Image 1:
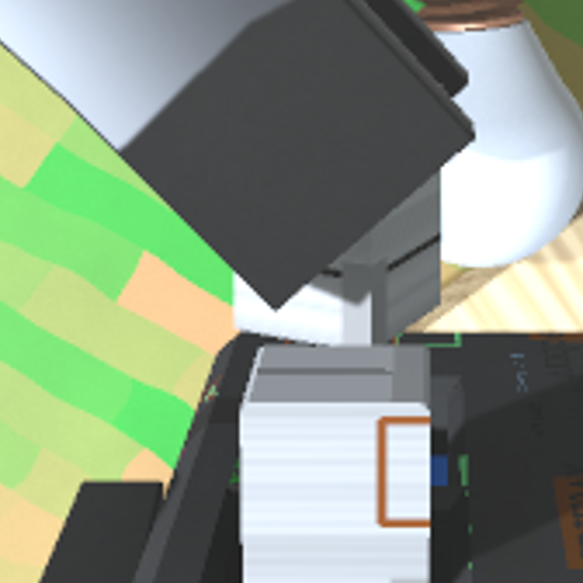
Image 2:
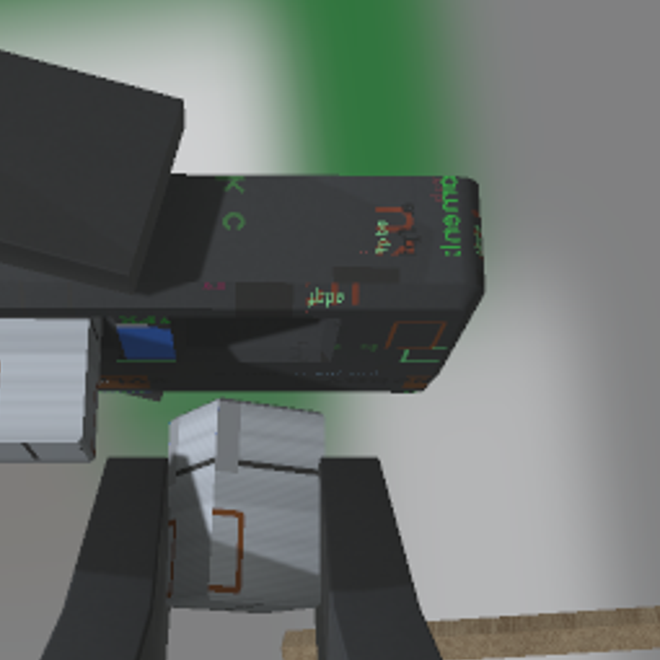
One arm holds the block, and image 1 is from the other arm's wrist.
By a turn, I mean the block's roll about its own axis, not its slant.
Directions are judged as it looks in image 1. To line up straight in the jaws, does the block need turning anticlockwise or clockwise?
anticlockwise
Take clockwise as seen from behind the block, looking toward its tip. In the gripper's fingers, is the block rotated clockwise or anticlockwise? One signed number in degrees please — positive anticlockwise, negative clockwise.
-26
